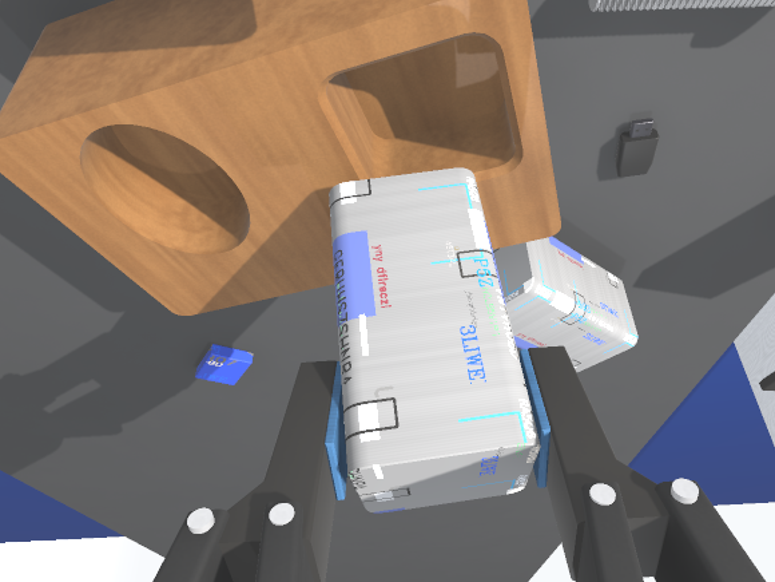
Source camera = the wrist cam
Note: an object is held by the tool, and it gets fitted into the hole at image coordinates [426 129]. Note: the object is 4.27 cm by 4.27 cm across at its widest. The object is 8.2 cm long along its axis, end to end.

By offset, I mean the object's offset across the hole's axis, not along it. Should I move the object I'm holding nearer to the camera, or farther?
I should move it nearer.
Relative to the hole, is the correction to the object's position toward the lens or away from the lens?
Toward the lens
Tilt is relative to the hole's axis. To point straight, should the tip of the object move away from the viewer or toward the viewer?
away
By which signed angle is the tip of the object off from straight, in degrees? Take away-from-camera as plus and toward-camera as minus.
-2°
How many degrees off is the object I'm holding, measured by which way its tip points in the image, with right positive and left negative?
-5°
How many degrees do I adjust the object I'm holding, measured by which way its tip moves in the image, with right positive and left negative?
5°
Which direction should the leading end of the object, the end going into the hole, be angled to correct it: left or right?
right
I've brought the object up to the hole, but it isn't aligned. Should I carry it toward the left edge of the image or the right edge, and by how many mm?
The right edge, 7.6 mm
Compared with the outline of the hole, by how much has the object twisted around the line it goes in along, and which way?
Clockwise, 14°.
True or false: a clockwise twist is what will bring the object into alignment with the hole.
False
